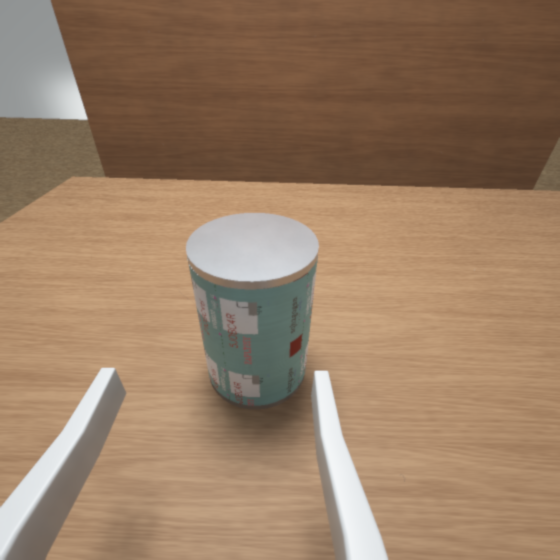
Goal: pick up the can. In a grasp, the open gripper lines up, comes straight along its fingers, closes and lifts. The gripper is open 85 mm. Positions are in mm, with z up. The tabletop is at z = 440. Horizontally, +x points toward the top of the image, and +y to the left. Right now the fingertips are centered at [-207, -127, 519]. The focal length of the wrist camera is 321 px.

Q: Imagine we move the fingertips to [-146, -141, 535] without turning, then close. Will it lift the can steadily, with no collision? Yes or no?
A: Yes

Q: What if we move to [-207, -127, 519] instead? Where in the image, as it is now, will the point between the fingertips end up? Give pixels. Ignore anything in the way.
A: [216, 382]

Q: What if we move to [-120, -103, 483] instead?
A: [206, 310]

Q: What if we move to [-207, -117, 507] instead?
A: [198, 398]

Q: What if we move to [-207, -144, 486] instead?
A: [256, 422]
